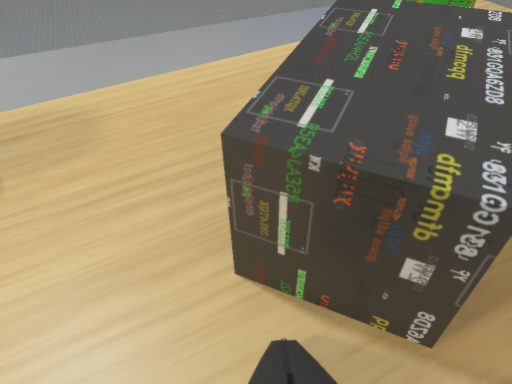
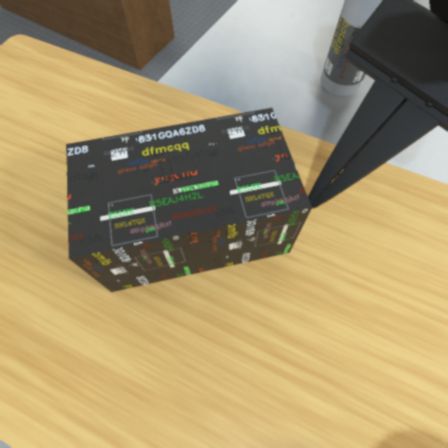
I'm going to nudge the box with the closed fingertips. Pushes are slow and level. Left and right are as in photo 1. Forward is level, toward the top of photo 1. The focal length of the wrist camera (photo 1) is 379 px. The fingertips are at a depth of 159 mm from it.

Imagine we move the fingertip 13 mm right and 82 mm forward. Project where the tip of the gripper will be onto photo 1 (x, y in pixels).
[298, 206]

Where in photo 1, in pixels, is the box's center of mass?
[379, 137]

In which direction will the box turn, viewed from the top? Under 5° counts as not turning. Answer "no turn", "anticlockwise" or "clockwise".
clockwise

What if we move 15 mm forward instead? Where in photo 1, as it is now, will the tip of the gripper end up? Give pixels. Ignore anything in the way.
[282, 315]

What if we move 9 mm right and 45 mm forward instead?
[296, 258]
